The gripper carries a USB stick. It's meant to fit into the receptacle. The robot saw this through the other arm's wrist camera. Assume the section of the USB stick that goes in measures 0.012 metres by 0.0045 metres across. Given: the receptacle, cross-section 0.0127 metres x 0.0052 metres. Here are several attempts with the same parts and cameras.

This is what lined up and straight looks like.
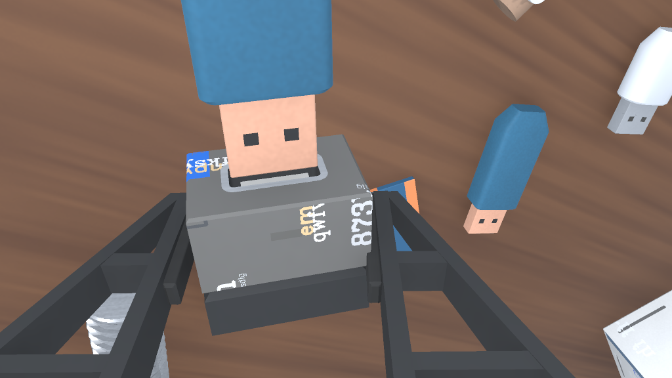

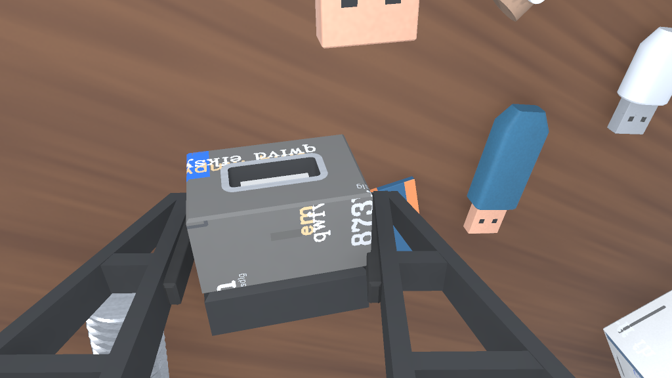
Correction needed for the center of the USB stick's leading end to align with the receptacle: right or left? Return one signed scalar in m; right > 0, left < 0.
-0.013

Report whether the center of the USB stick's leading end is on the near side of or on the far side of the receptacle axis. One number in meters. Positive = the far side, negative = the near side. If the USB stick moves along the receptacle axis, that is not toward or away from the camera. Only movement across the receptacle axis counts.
0.003

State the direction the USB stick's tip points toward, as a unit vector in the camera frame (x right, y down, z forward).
[0.01, 0.81, 0.58]

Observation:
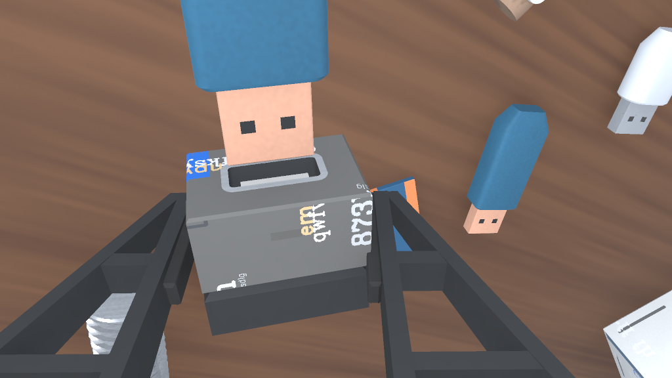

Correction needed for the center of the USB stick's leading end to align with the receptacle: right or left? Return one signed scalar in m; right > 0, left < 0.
0.000

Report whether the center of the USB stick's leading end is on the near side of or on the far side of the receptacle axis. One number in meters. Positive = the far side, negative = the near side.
0.002

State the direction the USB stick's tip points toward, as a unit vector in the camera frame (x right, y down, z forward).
[0.01, 0.81, 0.58]

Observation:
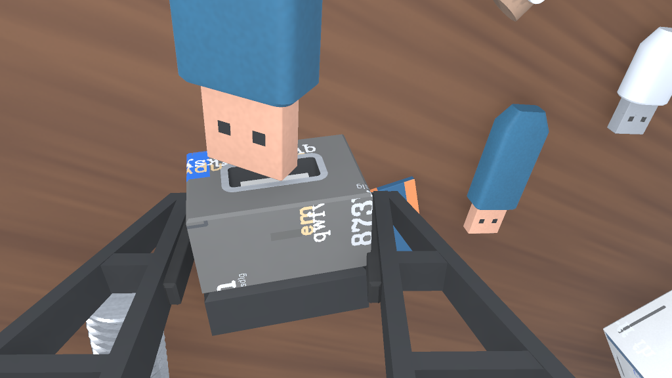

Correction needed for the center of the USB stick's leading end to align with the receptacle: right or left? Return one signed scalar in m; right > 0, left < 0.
0.003

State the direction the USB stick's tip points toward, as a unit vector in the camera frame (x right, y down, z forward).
[-0.06, 0.81, 0.58]

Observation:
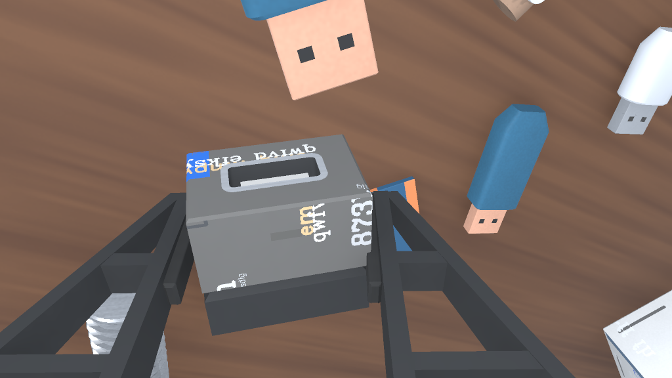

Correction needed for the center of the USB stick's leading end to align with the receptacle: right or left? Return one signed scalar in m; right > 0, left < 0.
-0.009

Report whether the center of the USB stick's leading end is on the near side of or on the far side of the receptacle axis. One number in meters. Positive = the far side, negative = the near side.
0.004

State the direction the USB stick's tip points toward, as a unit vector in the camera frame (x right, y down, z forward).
[0.23, 0.76, 0.60]

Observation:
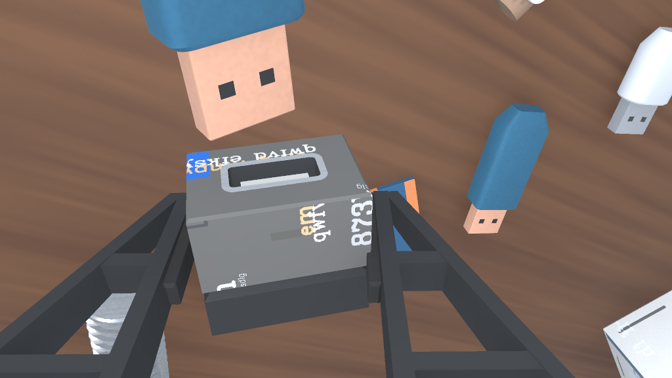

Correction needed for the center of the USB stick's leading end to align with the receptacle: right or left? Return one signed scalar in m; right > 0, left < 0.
0.003

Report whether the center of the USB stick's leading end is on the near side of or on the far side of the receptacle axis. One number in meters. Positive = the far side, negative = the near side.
-0.002

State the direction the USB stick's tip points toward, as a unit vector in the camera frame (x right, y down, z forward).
[0.06, 0.80, 0.59]
